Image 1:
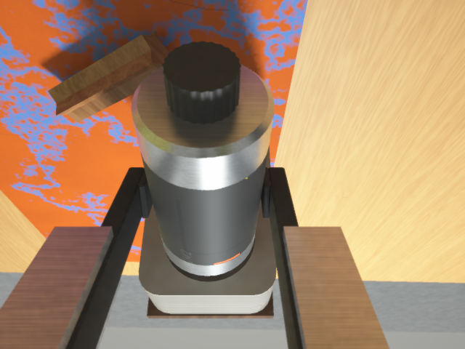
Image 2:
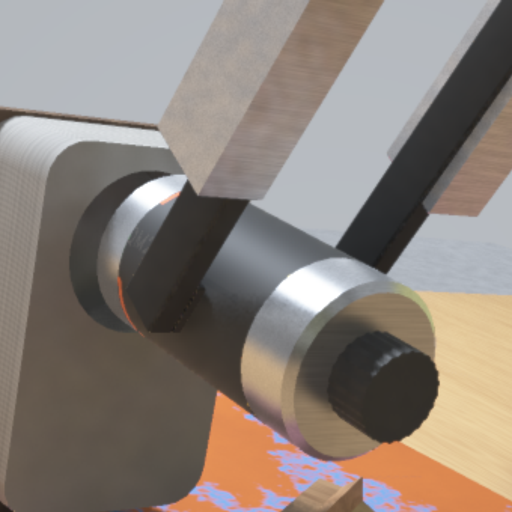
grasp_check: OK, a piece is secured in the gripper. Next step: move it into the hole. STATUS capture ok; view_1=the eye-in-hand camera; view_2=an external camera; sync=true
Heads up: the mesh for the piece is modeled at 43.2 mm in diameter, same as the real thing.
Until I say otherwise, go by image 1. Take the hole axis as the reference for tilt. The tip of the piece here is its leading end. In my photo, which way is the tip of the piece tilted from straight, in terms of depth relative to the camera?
Toward the camera

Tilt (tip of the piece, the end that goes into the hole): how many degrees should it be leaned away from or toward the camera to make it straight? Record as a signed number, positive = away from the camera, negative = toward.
4°

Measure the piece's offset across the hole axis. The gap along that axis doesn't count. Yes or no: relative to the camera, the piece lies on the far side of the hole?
No

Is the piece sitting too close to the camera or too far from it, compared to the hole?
Too close

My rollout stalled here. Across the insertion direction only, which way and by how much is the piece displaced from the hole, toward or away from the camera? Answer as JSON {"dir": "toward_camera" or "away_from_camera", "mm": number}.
{"dir": "toward_camera", "mm": 3.0}

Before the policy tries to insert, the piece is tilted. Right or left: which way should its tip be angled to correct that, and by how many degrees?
Right, 2 degrees

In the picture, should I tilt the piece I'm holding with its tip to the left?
No

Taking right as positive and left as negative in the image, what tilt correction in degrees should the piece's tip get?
2°
